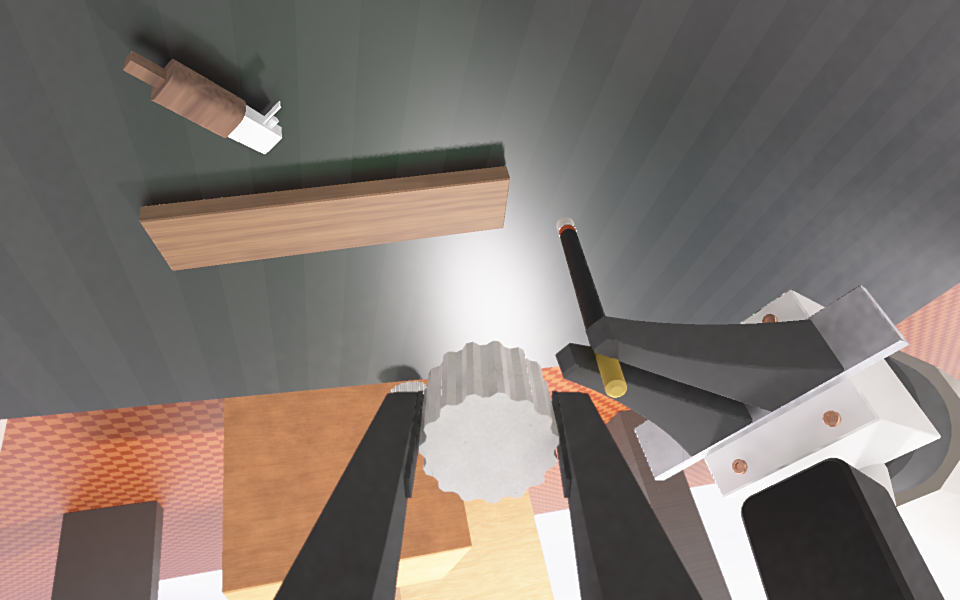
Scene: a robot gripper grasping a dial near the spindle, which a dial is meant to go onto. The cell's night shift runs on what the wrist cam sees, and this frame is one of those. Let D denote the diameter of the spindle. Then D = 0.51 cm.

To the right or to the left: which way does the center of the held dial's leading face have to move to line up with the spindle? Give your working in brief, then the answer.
Leading end at (486, 393), spindle at (616, 391)
Gap along the axis ≈ 8.7 mm
Pushed straight on, it lands at (486, 370)
Its miss has a component of 125.8 px to the left
Scale that way ≈ 4.31 px/mm
Offset = 125.8 / 4.31 = 29.2 mm
Answer: right
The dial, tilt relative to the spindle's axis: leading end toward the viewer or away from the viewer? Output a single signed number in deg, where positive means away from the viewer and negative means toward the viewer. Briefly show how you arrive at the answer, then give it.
Leading end at (486, 393)
10 mm back along its center line: (488, 422)
If it were straight, that would be at (486, 423)
The difference has a component of 0.8 px toward the viewer
At about 3.89 px/mm, that's 0.8 / 3.89 = 0.2 mm
Its tail end leans asin(0.2 / 10) = 1° that way, so its leading end points away from the viewer
Answer: 1
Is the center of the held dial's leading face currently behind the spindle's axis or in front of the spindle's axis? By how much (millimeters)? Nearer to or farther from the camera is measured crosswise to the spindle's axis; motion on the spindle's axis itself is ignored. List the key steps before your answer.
Leading end at (486, 393), spindle at (616, 391)
Gap along the axis ≈ 8.7 mm
Pushed straight on, it lands at (486, 370)
Its miss has a component of 39.6 px toward the viewer
Scale that way ≈ 3.49 px/mm
Offset = 39.6 / 3.49 = 11.3 mm
Answer: 11.3 mm in front
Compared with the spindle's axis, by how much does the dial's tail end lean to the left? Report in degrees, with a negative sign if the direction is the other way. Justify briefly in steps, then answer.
Leading end at (486, 393)
10 mm back along its center line: (488, 422)
If it were straight, that would be at (486, 423)
The difference has a component of 2.1 px to the right
At about 4.89 px/mm, that's 2.1 / 4.89 = 0.4 mm
Its tail end leans asin(0.4 / 10) = 2° that way, so its leading end points to the left
Answer: -2
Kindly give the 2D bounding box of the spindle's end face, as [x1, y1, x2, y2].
[610, 386, 623, 396]
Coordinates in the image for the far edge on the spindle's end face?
(617, 396)
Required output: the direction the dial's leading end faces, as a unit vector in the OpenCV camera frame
[-0.04, -0.45, 0.89]
